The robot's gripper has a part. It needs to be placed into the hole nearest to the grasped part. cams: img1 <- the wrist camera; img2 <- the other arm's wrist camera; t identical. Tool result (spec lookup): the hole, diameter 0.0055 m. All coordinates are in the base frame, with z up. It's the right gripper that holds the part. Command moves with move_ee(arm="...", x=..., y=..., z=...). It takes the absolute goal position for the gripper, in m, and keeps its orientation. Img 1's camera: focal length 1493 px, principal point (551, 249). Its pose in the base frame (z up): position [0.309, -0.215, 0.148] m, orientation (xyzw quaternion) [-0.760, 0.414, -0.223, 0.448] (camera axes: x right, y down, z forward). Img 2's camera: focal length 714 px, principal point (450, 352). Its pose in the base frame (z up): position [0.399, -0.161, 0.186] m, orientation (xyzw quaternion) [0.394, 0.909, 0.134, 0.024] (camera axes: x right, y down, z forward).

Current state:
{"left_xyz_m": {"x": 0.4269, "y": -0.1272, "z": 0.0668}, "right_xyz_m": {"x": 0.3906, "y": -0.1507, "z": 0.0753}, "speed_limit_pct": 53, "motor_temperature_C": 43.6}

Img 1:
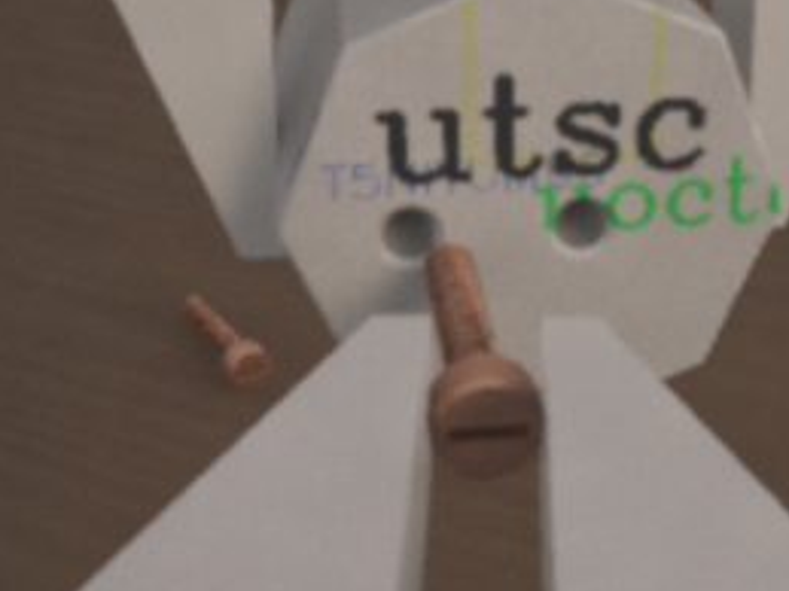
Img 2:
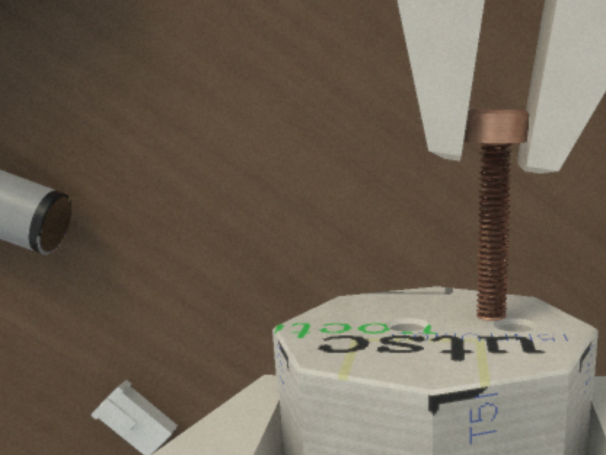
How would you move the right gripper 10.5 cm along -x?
move_ee(arm="right", x=0.2856, y=-0.1507, z=0.0753)
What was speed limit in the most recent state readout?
53%
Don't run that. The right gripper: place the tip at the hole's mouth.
move_ee(arm="right", x=0.3887, y=-0.1477, z=0.0783)
